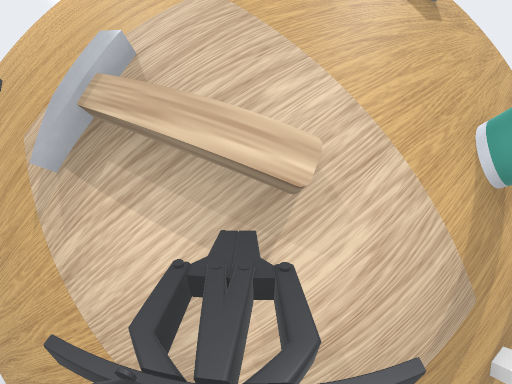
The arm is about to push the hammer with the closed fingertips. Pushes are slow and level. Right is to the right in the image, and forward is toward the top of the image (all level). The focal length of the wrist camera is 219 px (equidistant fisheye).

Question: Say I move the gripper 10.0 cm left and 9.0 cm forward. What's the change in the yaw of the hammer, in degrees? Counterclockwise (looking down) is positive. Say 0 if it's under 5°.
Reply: 19

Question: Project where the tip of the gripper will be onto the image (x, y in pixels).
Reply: (108, 106)

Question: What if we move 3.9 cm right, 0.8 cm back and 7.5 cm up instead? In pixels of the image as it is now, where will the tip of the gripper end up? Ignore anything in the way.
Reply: (395, 290)
